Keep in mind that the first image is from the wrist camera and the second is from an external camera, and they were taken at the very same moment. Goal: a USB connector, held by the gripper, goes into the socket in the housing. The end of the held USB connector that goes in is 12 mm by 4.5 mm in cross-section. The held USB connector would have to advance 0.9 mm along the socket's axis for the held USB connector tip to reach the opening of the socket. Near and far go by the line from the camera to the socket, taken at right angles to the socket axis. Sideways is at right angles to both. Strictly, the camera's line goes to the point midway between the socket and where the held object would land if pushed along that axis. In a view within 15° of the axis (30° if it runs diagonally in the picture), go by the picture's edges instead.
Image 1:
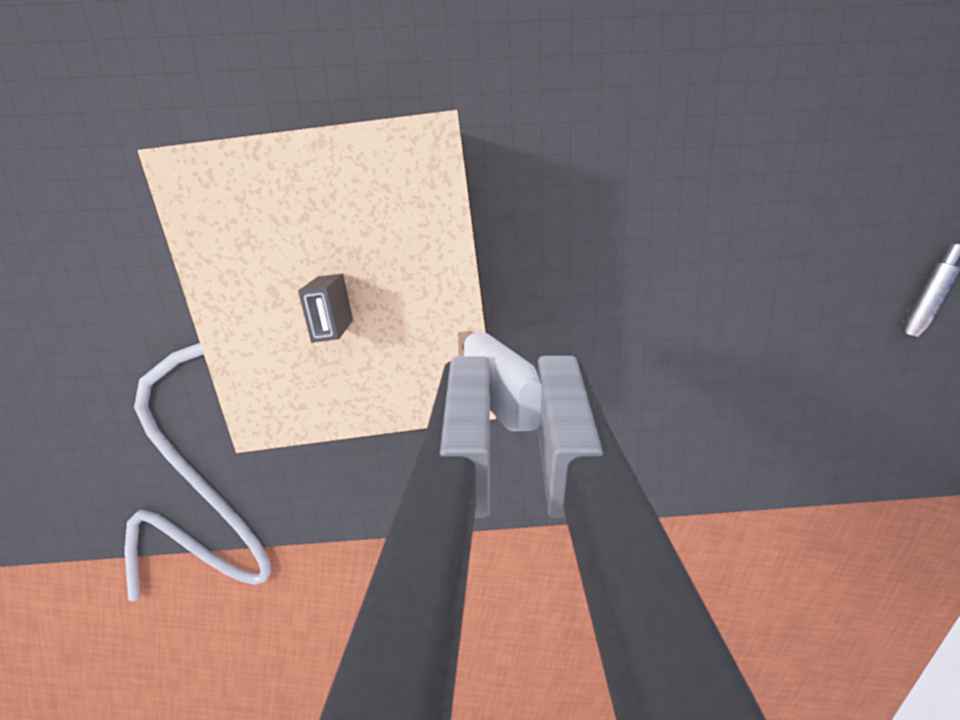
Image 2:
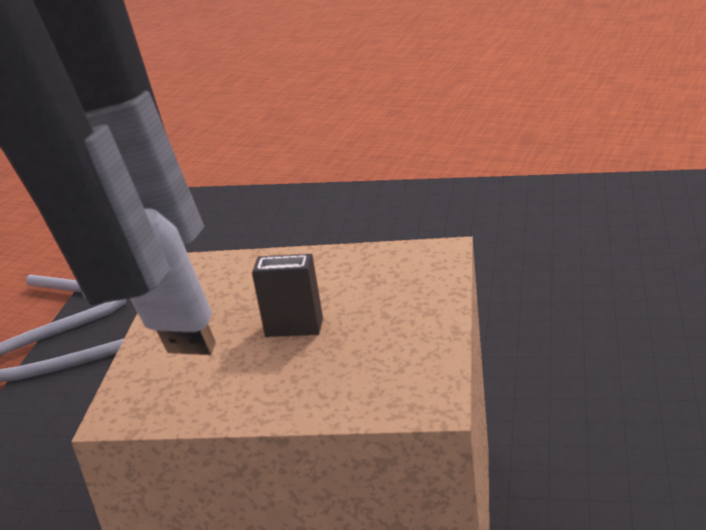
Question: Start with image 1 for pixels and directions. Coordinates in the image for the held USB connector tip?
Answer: x=464, y=349
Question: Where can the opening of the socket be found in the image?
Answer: x=318, y=315
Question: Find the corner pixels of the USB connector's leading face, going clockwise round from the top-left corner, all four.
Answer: x=457, y=331, x=471, y=330, x=472, y=367, x=458, y=369
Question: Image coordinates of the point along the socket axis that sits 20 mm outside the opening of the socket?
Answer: x=299, y=335
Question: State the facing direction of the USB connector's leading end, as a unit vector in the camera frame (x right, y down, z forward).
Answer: [-0.35, -0.30, 0.89]
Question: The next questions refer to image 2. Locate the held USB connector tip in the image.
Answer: x=191, y=347
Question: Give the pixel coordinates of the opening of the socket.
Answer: x=282, y=262
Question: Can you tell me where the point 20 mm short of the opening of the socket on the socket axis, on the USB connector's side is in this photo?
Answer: x=270, y=199
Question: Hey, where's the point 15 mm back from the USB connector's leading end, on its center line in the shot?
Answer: x=174, y=310
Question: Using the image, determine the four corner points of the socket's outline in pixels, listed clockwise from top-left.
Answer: x=262, y=258, x=304, y=256, x=302, y=265, x=259, y=267
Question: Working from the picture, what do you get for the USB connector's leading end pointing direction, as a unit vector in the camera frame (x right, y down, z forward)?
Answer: [0.16, 0.66, 0.74]
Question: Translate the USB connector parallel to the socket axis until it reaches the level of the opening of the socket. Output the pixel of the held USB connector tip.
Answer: x=192, y=350
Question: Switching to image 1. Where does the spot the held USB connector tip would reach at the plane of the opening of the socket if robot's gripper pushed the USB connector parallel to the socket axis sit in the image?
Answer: x=464, y=348
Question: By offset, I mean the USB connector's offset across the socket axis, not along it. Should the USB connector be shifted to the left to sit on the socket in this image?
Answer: Yes
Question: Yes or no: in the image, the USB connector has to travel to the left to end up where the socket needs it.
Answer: Yes
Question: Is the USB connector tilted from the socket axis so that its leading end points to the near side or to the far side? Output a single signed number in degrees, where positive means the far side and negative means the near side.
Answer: +9
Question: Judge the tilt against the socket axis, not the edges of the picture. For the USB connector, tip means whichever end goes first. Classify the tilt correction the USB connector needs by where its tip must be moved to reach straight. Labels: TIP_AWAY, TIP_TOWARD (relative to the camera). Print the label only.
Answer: TIP_TOWARD
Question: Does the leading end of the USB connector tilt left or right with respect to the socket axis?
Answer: left
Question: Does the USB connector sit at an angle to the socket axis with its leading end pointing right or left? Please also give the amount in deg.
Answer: 15° left
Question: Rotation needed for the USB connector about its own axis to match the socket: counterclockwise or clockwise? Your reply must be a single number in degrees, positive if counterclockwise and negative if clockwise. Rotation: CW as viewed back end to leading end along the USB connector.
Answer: +6
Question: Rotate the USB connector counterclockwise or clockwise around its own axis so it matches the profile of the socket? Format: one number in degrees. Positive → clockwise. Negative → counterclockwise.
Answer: -6
